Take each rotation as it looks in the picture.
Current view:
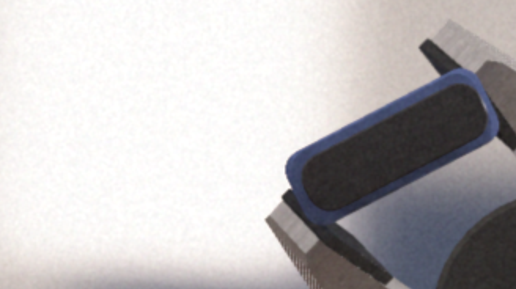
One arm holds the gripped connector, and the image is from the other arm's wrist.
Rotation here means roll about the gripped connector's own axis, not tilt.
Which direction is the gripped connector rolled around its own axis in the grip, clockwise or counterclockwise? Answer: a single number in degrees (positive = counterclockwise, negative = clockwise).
-20

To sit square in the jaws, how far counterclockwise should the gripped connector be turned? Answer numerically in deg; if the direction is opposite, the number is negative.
+20
